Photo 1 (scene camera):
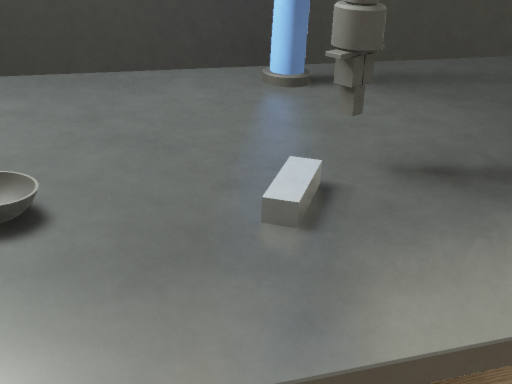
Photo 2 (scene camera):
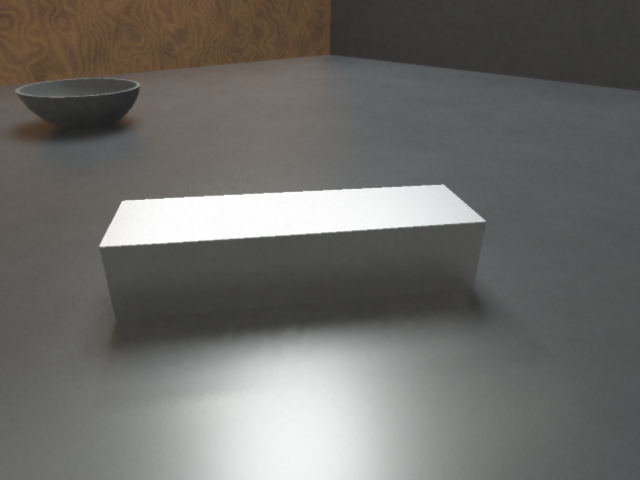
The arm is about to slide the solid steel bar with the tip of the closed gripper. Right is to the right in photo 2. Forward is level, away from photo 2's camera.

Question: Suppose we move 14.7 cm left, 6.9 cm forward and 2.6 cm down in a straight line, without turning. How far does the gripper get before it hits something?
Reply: All the way
